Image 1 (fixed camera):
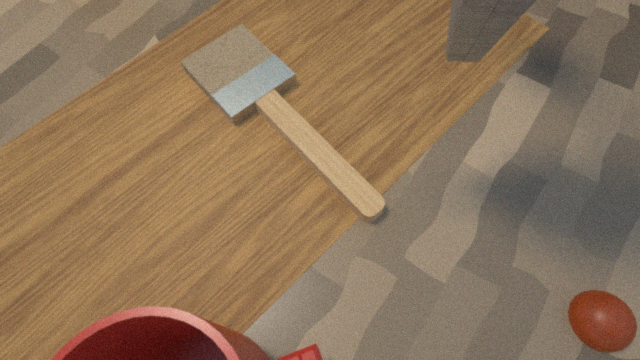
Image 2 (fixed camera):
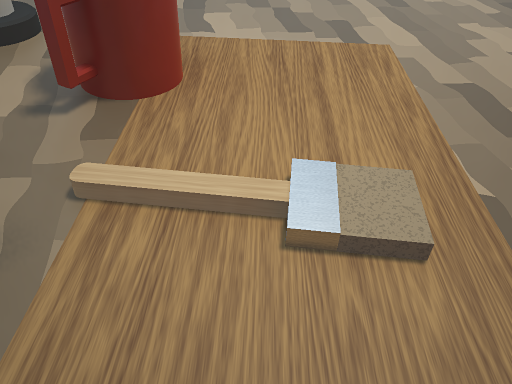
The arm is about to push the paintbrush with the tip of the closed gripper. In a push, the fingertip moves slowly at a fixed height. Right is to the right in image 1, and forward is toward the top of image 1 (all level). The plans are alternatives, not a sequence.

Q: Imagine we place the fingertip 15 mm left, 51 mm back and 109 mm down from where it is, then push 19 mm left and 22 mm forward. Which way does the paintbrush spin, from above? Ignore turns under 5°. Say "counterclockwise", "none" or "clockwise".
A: none

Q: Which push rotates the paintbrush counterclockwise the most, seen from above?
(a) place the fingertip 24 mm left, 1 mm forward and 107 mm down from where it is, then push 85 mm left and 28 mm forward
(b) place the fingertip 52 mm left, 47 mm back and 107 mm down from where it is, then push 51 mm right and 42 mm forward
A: (b)
